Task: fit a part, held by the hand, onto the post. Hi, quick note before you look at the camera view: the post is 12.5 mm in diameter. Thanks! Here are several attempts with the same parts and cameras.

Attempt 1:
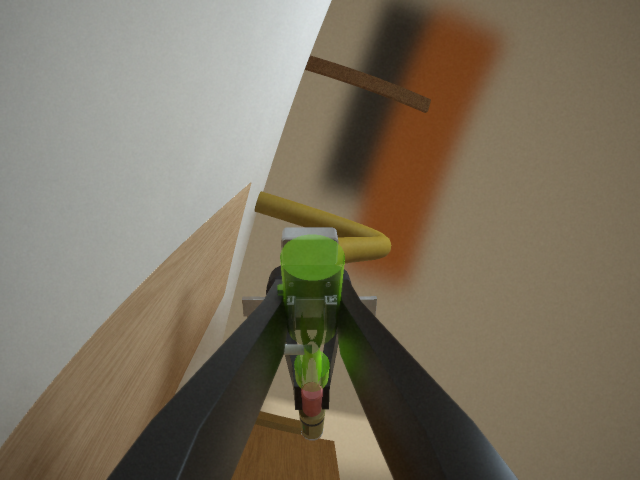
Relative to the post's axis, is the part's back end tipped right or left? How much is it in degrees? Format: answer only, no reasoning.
0°

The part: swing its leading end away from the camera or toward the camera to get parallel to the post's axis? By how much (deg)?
0°

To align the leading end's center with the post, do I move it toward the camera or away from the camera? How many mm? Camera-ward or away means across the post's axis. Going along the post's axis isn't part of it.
0 mm

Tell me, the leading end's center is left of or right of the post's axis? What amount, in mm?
0 mm

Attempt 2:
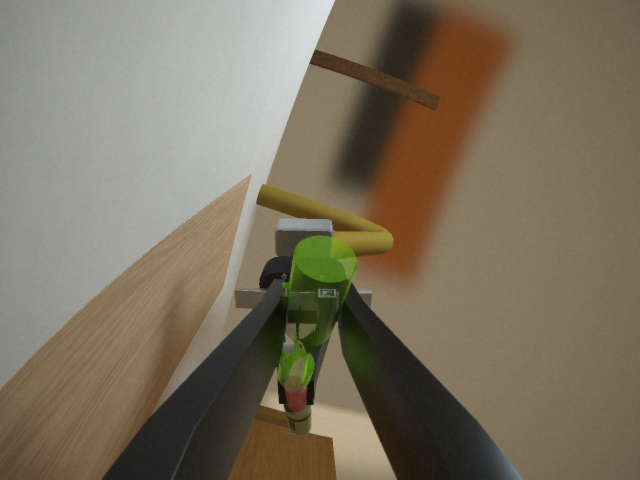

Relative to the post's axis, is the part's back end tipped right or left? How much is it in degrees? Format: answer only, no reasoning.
right, 9°

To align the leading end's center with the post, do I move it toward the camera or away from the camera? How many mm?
0 mm

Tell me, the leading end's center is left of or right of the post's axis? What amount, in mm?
0 mm

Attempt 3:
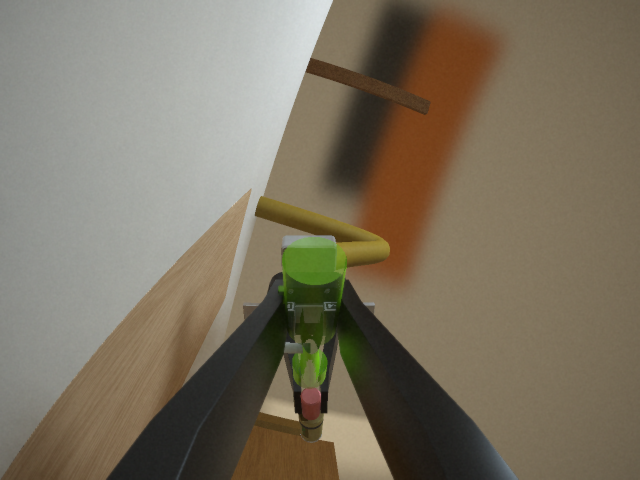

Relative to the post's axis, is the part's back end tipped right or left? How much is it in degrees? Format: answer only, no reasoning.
right, 1°

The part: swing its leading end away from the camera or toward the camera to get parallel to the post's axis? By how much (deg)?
toward, 2°

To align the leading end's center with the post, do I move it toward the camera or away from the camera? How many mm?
toward, 2 mm

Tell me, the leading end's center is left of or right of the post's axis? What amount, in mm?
left, 1 mm

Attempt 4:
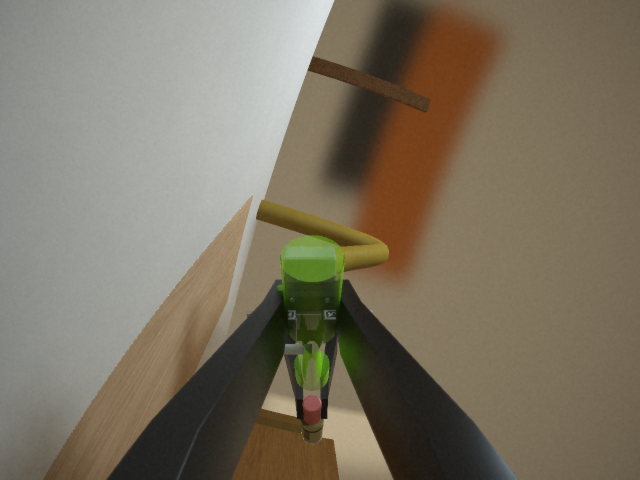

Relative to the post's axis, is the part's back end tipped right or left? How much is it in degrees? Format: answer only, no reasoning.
0°

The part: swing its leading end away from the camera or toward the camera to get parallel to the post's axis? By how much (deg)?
0°

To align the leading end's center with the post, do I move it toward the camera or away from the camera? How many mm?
0 mm

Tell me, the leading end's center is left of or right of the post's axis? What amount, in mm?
0 mm

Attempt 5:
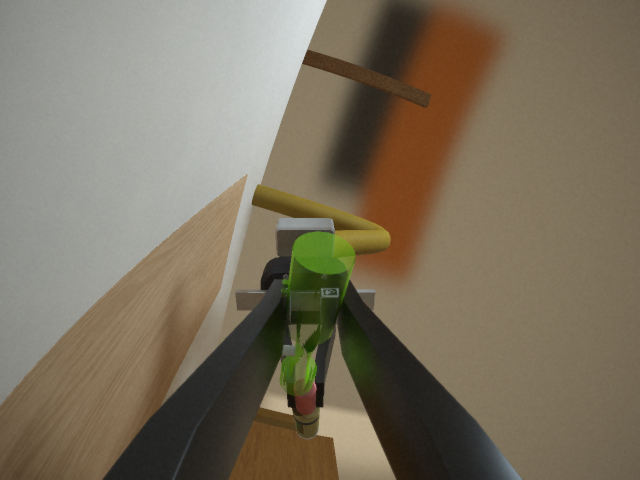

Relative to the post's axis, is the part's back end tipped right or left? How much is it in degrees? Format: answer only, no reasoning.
right, 8°

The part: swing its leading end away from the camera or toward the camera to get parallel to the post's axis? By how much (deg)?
away, 3°

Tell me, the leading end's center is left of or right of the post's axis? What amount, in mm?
left, 4 mm

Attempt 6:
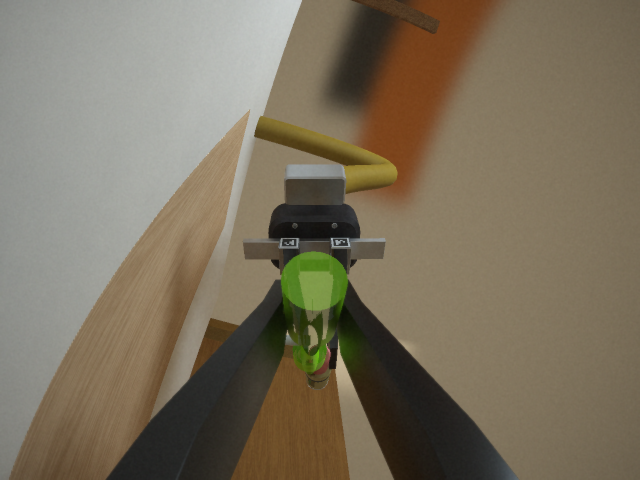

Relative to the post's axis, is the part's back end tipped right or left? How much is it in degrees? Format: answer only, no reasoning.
right, 1°

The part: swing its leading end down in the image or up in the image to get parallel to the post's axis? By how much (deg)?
up, 2°

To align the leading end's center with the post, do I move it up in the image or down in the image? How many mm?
up, 2 mm

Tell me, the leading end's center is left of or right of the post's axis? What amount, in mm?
left, 6 mm

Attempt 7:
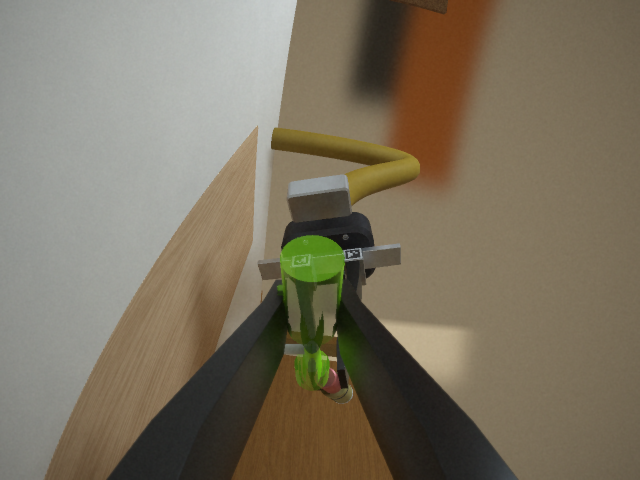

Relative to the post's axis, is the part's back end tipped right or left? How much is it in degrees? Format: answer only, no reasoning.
right, 10°

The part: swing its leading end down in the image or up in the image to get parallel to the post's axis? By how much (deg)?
up, 15°

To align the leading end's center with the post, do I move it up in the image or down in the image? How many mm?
up, 1 mm

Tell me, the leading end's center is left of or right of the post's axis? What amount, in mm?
left, 6 mm

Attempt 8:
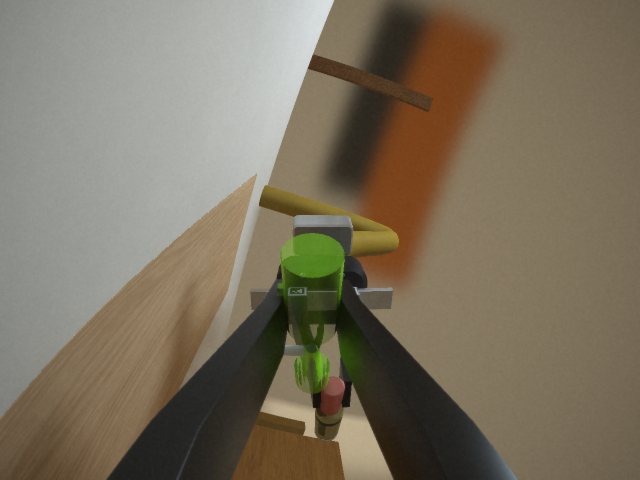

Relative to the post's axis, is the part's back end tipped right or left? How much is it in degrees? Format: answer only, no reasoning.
0°

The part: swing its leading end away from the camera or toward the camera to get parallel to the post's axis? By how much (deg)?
away, 1°

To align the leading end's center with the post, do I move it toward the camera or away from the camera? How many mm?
toward, 3 mm

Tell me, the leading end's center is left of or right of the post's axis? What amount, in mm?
left, 11 mm
